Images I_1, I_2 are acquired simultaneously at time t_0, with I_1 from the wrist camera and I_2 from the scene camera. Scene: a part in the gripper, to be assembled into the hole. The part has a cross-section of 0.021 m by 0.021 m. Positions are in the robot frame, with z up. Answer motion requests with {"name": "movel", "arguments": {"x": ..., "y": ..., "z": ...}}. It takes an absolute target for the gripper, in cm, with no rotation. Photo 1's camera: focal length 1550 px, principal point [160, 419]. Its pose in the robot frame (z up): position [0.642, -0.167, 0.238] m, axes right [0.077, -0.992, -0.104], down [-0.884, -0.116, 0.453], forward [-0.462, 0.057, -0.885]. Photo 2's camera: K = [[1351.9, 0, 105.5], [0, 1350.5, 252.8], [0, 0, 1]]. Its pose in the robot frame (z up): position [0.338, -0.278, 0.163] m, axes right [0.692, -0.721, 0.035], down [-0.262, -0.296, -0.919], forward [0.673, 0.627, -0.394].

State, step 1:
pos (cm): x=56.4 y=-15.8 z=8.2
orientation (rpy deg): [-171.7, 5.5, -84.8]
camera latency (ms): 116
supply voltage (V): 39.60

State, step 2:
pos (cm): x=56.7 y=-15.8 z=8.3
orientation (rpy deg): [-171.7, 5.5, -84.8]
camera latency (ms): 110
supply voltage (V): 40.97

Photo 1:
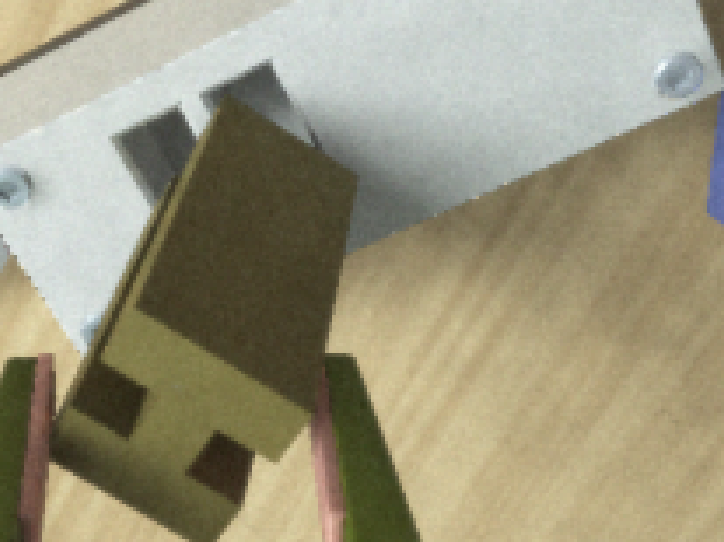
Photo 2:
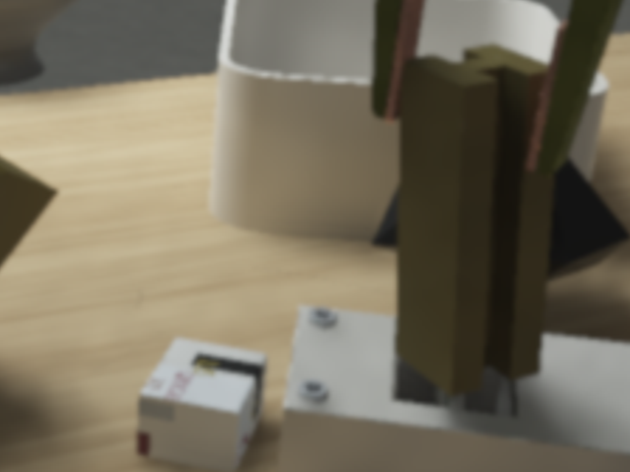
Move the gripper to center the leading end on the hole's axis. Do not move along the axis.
{"name": "movel", "arguments": {"x": 56.8, "y": -15.5, "z": 8.3}}
